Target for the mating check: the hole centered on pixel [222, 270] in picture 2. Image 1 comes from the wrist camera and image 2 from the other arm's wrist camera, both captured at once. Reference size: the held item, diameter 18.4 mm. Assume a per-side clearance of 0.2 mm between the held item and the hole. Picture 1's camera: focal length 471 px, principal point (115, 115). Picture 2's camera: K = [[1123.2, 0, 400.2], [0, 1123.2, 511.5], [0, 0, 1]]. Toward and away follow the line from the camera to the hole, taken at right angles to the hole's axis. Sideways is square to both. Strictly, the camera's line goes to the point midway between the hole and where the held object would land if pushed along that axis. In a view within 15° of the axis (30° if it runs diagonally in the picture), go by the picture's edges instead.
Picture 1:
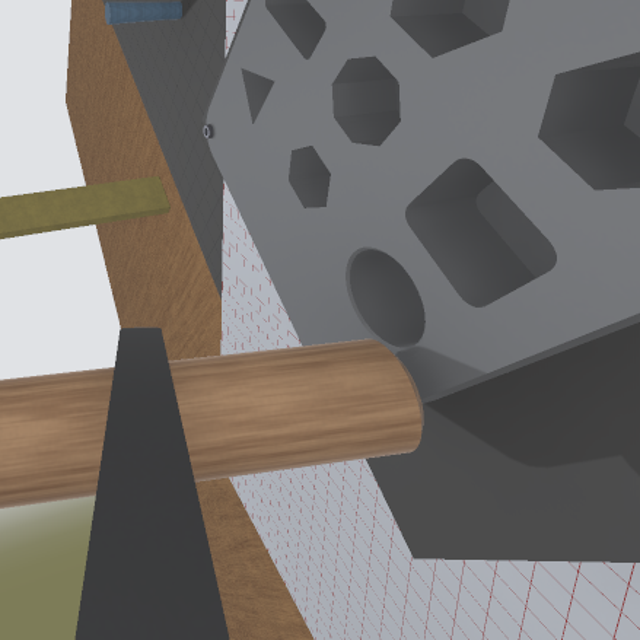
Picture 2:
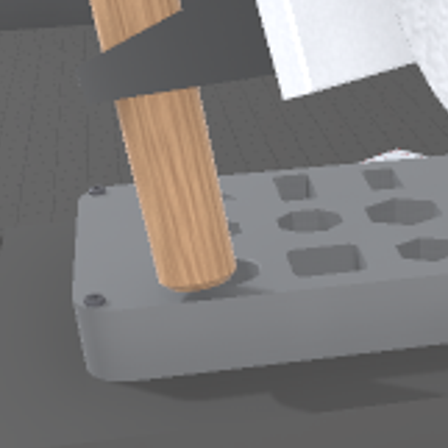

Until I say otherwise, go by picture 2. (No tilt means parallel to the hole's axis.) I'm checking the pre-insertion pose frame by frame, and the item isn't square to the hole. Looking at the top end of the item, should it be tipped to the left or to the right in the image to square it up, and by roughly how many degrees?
To the right, about 5°

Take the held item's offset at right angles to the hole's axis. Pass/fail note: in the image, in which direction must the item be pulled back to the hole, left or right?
Right

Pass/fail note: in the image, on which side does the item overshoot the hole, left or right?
Left

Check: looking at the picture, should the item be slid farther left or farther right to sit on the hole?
Farther right

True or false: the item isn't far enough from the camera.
True

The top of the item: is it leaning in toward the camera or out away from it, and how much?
Out away from the camera, 7 degrees

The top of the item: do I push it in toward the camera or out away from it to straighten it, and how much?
In toward the camera, 7 degrees
